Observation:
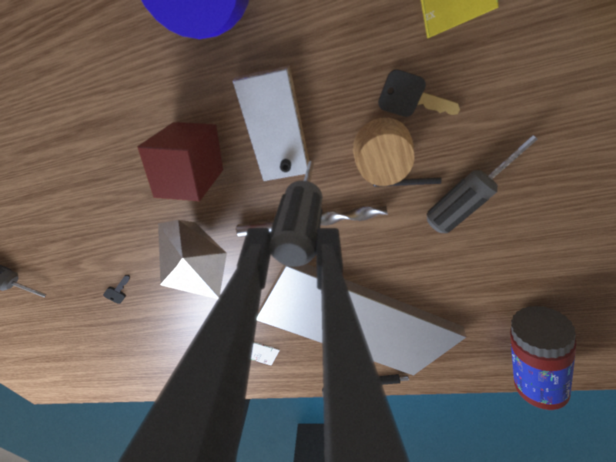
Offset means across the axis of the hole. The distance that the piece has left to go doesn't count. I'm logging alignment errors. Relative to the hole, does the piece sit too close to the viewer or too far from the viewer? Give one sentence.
It sits too close to the viewer.
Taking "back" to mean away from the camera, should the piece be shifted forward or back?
back
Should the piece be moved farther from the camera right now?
Yes
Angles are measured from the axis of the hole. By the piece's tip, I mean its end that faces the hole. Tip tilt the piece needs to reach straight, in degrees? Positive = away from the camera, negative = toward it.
+7°
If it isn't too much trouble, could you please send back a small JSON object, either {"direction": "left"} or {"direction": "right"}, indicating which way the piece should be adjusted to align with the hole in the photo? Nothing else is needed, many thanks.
{"direction": "left"}
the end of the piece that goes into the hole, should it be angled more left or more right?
left
